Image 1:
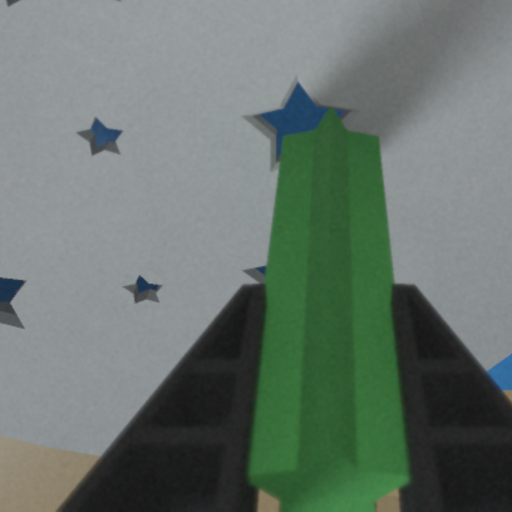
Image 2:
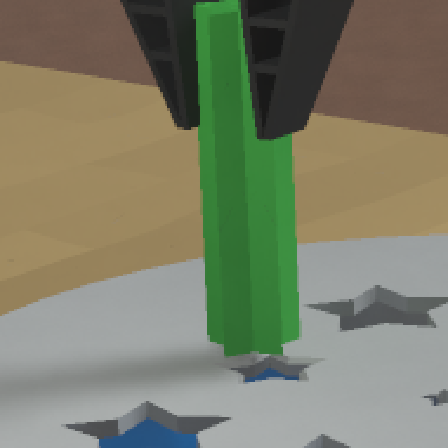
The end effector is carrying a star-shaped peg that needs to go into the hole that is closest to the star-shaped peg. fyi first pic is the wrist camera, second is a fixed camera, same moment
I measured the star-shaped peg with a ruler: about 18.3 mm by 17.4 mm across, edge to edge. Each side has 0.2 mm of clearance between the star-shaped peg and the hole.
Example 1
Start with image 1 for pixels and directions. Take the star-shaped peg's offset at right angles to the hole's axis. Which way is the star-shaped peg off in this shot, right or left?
It's off to the right.

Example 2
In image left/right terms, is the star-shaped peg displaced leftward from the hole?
No

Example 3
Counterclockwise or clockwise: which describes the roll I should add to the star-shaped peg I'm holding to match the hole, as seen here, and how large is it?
Counterclockwise, 3°.

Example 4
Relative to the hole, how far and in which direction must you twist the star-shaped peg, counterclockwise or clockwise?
Twist it 3° counterclockwise.

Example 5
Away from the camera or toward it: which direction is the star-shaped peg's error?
Away from the camera.

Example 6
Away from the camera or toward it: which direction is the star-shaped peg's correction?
Toward the camera.

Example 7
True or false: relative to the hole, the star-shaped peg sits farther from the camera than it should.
True
